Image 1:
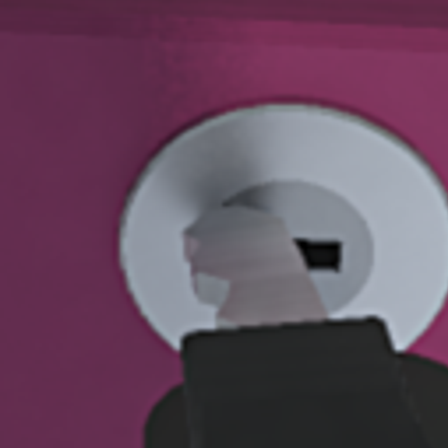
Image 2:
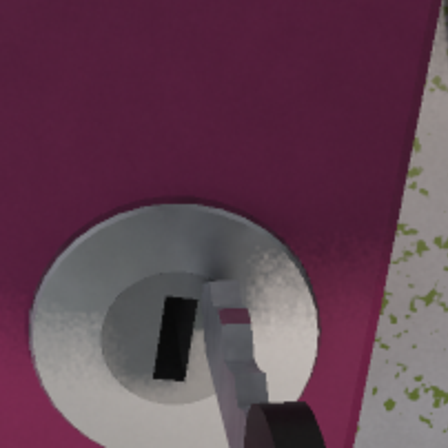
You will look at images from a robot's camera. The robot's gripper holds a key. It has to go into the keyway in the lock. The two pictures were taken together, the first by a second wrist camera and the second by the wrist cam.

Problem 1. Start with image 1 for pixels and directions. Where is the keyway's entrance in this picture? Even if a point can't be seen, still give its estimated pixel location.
(287, 253)

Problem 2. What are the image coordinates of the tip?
(224, 221)

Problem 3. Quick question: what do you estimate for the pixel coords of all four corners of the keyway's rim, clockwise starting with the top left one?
(234, 234), (343, 240), (340, 272), (232, 265)

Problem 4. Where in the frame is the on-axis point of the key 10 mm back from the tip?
(251, 286)

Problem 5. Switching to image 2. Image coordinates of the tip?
(216, 294)

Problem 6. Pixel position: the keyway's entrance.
(175, 339)

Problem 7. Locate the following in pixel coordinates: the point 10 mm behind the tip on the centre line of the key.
(235, 367)

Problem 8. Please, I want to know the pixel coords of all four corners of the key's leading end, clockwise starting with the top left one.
(202, 284), (231, 283), (229, 305), (201, 306)

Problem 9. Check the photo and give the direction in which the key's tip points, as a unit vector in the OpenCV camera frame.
[-0.05, -0.41, 0.91]

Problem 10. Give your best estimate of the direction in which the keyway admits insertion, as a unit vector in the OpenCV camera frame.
[0.02, -0.25, 0.97]

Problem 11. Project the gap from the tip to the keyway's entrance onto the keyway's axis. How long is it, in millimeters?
0.5 mm

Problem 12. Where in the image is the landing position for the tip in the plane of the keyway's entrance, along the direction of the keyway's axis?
(215, 292)

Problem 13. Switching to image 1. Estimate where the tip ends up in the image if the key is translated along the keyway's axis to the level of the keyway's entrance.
(224, 217)

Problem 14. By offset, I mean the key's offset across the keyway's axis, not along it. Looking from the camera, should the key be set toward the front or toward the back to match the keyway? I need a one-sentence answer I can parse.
It should be set toward the back.

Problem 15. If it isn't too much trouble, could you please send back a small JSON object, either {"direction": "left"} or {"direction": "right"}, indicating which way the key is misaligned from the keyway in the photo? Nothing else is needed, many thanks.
{"direction": "left"}

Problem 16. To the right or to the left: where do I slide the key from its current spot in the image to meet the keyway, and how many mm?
To the right, 5.0 mm

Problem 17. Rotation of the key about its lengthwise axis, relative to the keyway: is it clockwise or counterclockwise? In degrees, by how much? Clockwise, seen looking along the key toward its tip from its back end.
7° counterclockwise

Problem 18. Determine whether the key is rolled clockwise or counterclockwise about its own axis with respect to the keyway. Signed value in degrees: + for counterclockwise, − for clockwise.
7

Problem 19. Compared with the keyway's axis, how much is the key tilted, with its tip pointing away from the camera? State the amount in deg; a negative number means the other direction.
4

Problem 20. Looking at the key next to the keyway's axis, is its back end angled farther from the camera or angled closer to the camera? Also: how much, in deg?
4° closer

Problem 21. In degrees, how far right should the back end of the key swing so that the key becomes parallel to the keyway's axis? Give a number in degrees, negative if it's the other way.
-10

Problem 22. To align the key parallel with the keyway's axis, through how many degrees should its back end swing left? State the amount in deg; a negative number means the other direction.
10

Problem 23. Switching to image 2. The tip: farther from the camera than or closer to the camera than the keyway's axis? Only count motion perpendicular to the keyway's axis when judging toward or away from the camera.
Closer

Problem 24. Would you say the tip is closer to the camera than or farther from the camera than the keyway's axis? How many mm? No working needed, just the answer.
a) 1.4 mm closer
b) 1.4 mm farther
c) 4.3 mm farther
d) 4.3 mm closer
d
